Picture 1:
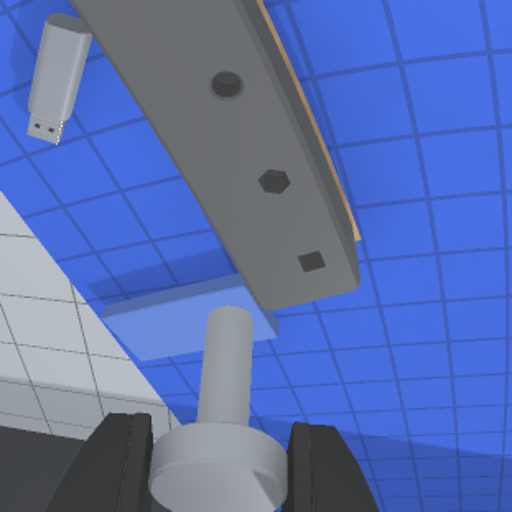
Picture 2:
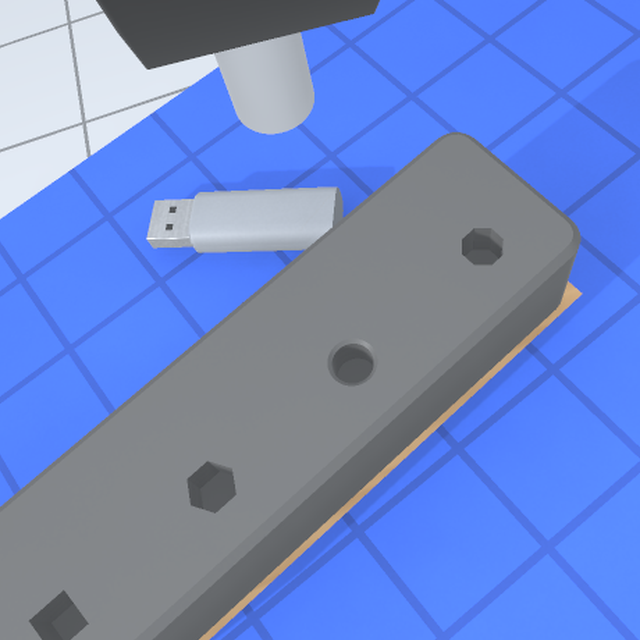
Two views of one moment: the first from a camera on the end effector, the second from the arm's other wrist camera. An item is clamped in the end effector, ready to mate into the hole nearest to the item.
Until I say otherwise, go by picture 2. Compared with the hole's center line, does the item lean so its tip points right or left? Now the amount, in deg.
0 degrees

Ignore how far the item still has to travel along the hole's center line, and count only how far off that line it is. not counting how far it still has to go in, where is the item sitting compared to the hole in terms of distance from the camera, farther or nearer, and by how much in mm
nearer, 4 mm

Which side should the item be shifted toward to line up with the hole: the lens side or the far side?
the far side
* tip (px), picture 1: (230, 316)
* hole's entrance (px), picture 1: (226, 85)
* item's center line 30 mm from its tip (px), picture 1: (218, 474)
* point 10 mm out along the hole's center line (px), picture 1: (224, 102)
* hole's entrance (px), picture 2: (352, 362)
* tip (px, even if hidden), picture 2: (276, 106)
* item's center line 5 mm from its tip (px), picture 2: (266, 72)
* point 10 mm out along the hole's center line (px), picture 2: (347, 343)
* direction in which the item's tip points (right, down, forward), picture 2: [0.09, 0.37, 0.93]
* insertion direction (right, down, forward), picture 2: [0.08, 0.35, 0.93]
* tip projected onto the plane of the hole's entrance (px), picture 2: (358, 380)
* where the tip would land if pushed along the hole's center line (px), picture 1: (240, 86)

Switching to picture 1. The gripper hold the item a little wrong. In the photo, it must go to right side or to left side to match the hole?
Left side

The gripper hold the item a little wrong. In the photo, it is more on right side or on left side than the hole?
Right side
